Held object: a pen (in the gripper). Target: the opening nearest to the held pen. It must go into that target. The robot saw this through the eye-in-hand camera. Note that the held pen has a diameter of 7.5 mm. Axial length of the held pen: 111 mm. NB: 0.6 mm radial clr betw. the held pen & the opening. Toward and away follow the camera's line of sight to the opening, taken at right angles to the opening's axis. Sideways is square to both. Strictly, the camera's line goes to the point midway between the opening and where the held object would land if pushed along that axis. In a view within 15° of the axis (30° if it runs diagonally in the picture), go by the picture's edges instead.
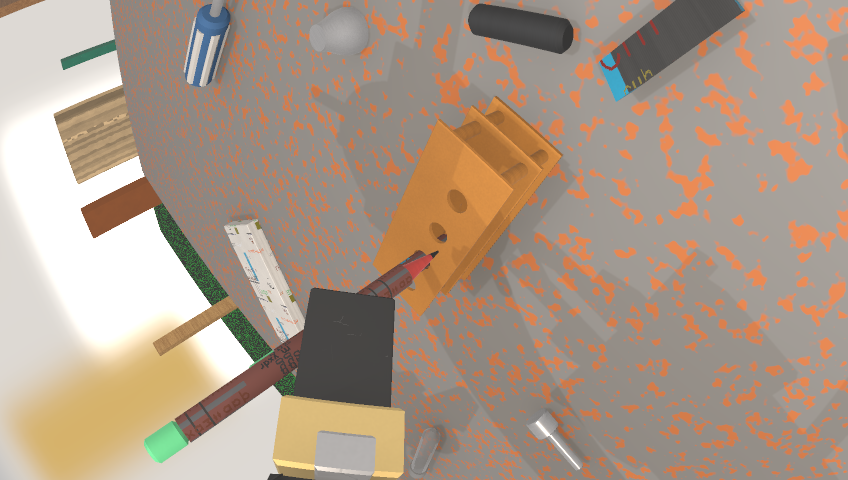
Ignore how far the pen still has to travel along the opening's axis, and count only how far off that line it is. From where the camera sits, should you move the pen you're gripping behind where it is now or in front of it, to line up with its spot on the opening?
Behind
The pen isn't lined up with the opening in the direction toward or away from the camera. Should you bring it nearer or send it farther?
Farther
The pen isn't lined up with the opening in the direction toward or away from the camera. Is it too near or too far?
Too near
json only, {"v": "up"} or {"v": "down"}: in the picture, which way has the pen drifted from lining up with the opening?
{"v": "down"}
